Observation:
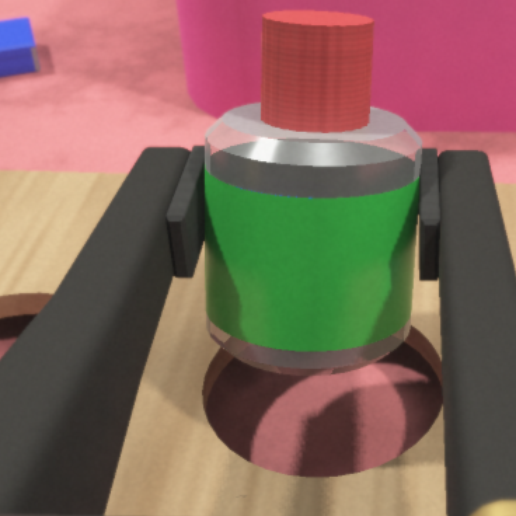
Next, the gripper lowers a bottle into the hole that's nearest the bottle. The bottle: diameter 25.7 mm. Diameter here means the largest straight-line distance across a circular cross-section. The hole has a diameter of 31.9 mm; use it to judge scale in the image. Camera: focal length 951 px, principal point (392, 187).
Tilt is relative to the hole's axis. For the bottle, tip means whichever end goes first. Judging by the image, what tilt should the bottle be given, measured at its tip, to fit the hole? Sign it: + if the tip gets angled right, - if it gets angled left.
4°
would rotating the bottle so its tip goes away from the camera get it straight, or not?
yes
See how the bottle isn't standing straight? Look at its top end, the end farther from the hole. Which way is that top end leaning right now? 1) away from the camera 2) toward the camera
1
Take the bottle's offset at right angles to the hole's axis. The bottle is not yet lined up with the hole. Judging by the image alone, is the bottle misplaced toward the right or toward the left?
Toward the left
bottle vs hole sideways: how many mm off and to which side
1.8 mm, left
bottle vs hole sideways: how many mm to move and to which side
1.8 mm, right
